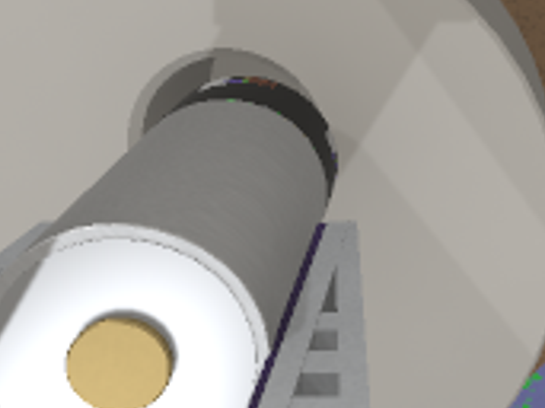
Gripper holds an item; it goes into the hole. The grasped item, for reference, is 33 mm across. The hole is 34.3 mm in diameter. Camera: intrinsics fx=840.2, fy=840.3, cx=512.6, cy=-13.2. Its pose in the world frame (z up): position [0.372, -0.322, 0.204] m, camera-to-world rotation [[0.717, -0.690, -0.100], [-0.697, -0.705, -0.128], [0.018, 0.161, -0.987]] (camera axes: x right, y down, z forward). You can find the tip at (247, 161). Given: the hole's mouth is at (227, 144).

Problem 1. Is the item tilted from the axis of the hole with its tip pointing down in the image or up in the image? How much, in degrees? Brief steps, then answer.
Tip at (247, 161)
50 mm back along its center line: (155, 309)
If it were straight, that would be at (130, 307)
The difference has a component of 2.1 px down in the image
At about 7.37 px/mm, that's 2.1 / 7.37 = 0.3 mm
Its back end leans asin(0.3 / 50) = 0° that way
=> 0°
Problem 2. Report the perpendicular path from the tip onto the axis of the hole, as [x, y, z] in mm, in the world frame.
[-3.7, 4.6, 0.0]
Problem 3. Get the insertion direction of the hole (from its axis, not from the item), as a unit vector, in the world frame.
[0.00, 0.00, -1.00]
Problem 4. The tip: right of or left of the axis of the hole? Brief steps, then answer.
Tip at (247, 161), hole at (227, 144)
Gap along the axis ≈ 7.1 mm
Pushed straight in, it lands at (258, 148)
Its miss has a component of 30.7 px right
Scale that way ≈ 5.22 px/mm
Offset = 30.7 / 5.22 = 5.9 mm
=> right
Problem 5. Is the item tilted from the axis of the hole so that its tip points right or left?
left
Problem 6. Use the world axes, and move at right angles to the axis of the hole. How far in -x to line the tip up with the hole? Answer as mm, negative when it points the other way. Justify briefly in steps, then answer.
Move right ≈ -5.9 mm, along [0.72, -0.70, 0.00]
Move down in the image ≈ -0.7 mm, along [-0.70, -0.72, 0.00]
x: -5.9 × 0.72 + -0.7 × -0.7 = -3.8 mm
=> 3.8
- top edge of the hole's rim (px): (222, 58)
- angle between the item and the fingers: 10°
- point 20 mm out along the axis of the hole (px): (190, 185)
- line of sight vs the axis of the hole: 26°
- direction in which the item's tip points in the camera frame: [-0.08, -0.17, 0.98]
